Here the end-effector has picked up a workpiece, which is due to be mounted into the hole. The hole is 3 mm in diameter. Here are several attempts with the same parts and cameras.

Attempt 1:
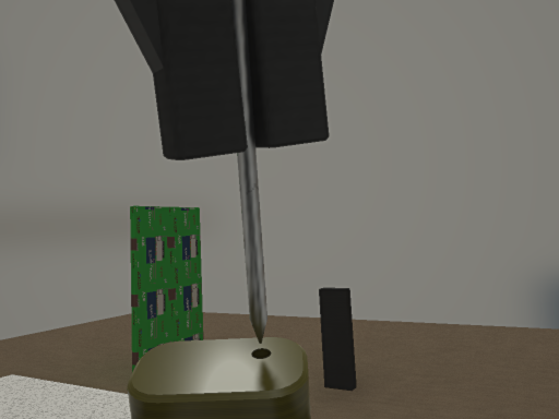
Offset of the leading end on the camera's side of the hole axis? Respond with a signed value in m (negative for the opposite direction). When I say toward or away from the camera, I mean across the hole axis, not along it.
0.000
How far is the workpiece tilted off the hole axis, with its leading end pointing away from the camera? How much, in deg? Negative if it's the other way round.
0
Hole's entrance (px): [261, 353]
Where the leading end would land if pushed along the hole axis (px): [261, 353]

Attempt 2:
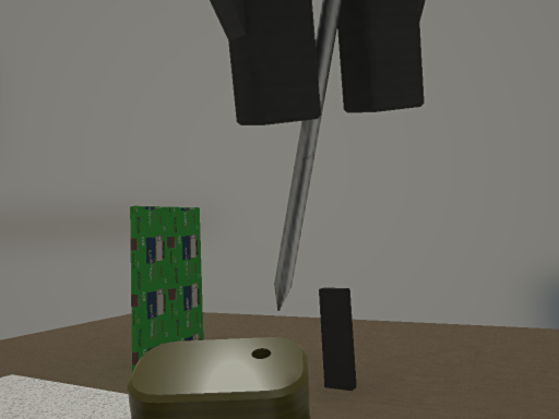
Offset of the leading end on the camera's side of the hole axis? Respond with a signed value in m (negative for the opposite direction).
-0.001
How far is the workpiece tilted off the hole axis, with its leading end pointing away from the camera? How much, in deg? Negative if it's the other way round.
-2
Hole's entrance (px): [261, 353]
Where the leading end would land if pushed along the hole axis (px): [280, 347]

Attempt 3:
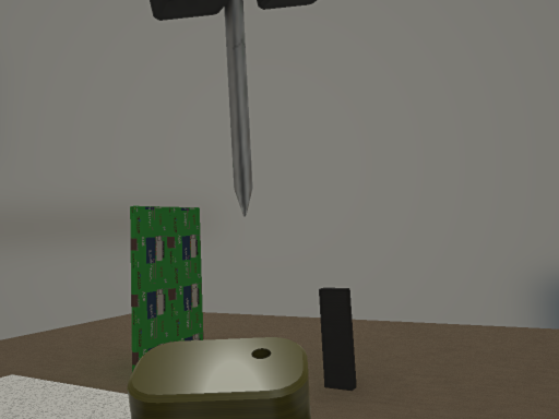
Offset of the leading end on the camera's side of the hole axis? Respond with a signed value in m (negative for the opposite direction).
0.000
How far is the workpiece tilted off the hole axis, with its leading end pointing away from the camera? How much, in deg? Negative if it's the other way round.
-6
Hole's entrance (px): [261, 353]
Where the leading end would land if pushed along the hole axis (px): [255, 354]

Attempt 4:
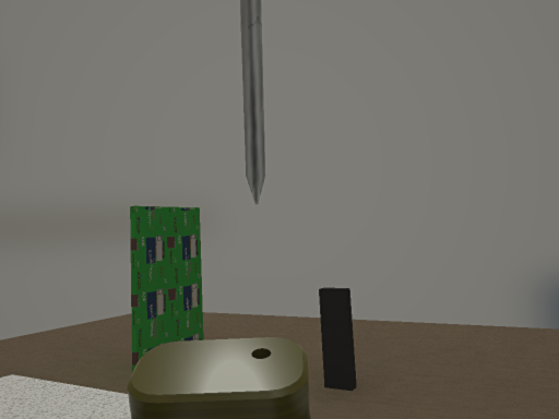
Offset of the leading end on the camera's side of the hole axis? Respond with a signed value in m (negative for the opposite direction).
0.003
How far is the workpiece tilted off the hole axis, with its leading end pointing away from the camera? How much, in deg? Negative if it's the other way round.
2
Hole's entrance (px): [261, 353]
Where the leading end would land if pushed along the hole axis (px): [267, 362]

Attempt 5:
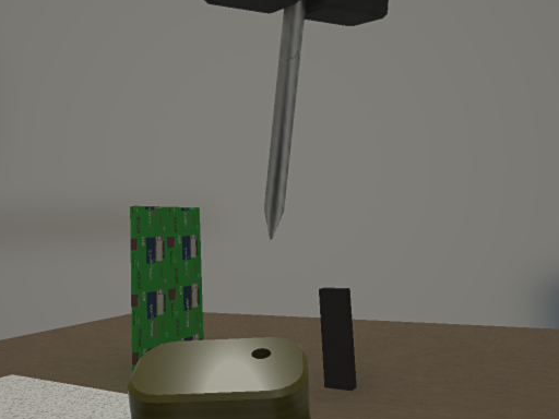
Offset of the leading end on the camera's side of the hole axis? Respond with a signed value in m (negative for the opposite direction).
0.006
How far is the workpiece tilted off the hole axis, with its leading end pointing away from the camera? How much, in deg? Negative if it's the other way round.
-1
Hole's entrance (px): [261, 353]
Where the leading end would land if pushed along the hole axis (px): [279, 373]

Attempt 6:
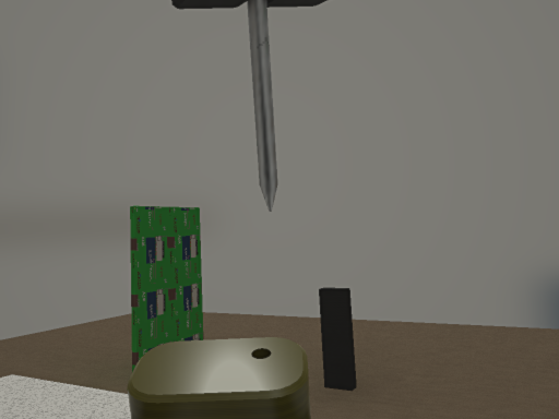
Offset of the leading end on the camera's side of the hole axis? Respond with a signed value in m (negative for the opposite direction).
-0.002
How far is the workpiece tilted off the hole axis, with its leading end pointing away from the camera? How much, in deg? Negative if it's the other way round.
0
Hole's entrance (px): [261, 353]
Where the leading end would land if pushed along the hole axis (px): [279, 346]

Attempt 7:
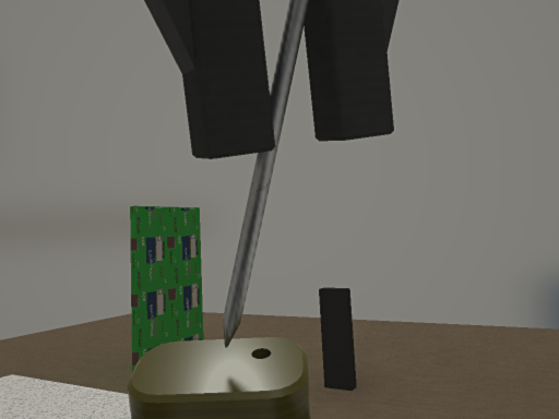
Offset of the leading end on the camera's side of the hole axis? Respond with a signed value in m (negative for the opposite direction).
0.002
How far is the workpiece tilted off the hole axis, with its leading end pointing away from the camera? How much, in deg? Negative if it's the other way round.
-6
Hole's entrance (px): [261, 353]
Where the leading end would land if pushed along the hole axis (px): [227, 364]

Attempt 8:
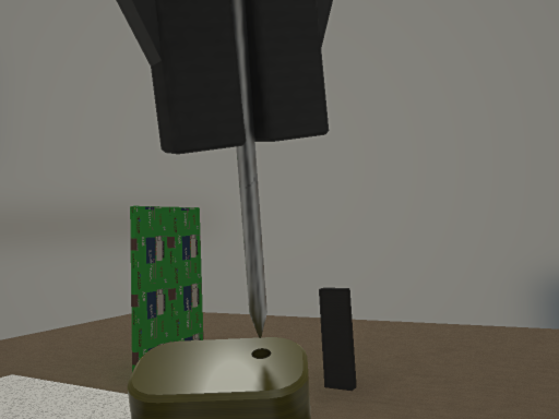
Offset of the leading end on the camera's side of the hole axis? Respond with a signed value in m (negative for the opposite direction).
0.000
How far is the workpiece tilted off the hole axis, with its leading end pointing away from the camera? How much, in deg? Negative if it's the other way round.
0
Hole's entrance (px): [261, 353]
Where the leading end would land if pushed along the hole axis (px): [261, 353]
